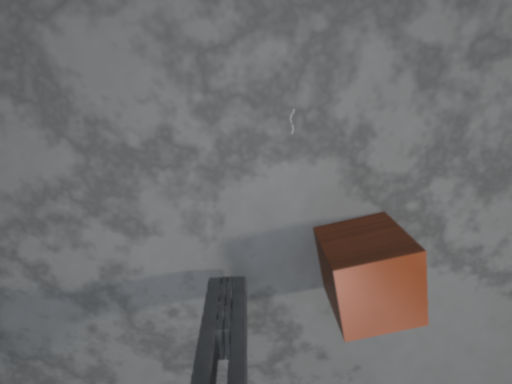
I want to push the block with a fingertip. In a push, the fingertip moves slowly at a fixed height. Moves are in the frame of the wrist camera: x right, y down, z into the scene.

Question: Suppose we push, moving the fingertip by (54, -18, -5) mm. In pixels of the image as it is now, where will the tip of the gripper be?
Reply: (353, 249)

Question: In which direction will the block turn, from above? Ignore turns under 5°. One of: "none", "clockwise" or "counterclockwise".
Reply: clockwise
